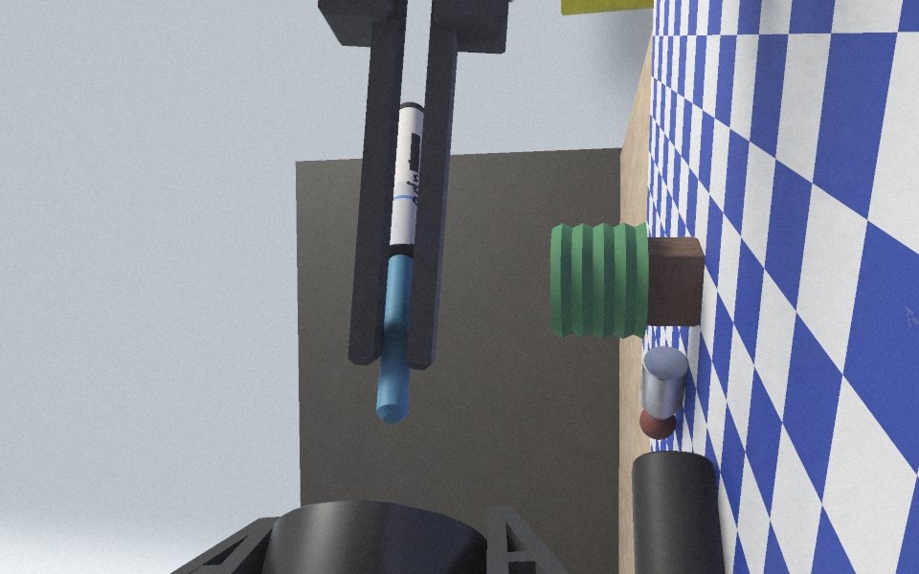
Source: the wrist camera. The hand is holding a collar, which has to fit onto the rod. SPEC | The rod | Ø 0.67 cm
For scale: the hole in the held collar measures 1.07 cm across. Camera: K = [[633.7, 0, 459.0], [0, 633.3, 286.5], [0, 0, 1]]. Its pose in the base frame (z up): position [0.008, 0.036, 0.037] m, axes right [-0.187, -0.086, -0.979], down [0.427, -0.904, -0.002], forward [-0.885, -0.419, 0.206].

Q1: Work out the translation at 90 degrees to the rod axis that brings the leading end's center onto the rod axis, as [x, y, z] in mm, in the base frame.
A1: [-0.8, -1.9, 0.3]

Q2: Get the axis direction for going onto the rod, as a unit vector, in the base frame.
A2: [-0.90, 0.40, 0.15]

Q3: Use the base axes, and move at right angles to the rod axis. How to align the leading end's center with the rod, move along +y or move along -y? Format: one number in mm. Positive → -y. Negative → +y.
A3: +1.9

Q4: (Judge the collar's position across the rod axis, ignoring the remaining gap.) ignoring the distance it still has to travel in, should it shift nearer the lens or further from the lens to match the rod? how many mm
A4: further from the lens, 2.1 mm

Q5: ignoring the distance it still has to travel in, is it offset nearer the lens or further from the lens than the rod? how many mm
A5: nearer the lens, 2.1 mm

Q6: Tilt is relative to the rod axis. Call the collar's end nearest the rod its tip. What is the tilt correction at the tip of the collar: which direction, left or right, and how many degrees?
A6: Left, 4°

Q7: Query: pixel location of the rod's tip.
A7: (391, 419)

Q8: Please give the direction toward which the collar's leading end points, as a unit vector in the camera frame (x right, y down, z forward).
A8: [0.06, -0.76, 0.65]

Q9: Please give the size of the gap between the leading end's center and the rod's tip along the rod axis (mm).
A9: 26.4 mm

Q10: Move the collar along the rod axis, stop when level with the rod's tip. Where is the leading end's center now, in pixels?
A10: (390, 414)
